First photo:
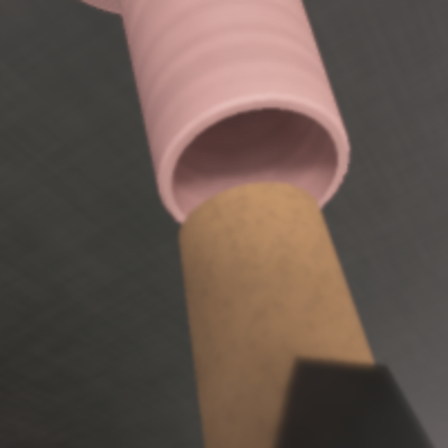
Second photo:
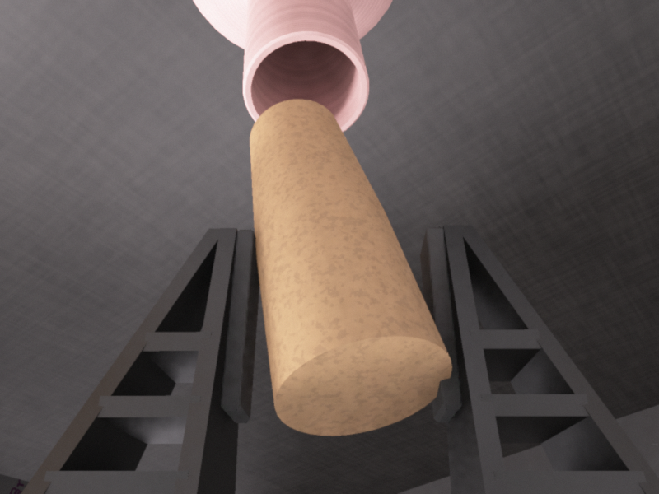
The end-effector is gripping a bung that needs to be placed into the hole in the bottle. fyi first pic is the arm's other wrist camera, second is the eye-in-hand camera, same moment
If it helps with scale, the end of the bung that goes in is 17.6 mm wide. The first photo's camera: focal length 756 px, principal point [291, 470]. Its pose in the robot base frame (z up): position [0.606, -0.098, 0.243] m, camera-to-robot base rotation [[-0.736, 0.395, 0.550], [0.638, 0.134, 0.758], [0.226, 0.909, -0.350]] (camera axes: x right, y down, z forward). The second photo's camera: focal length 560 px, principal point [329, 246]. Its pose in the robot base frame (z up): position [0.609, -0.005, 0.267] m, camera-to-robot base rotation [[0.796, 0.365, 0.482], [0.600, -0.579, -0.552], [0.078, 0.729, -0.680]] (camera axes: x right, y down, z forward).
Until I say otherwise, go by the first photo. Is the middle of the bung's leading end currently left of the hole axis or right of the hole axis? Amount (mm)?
Left, 2 mm
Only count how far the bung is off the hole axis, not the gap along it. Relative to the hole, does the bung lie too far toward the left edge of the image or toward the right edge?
It lies too far toward the left edge.
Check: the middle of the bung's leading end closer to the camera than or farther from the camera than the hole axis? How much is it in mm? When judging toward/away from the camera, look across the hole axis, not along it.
Closer, 3 mm
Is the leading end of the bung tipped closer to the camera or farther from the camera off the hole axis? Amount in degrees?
Closer, 7°
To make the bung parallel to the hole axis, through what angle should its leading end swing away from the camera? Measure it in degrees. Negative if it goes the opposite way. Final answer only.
7
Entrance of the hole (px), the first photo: [255, 177]
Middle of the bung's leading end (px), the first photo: [250, 227]
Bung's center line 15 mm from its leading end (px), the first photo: [282, 365]
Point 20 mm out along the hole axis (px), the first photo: [298, 335]
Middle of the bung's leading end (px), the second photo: [295, 139]
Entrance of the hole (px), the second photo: [306, 93]
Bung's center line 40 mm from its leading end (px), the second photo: [353, 348]
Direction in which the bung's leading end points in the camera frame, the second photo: [-0.20, -0.70, 0.68]
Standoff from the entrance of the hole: 9 mm
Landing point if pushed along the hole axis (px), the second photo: [293, 108]
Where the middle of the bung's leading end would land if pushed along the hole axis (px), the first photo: [232, 161]
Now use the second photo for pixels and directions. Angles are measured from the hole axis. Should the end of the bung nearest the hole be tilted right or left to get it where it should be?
right
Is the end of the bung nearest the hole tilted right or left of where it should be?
left
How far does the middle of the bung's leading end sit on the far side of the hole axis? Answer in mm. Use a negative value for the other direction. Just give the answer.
3
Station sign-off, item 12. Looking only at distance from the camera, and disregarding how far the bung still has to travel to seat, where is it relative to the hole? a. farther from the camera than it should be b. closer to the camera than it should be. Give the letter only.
a
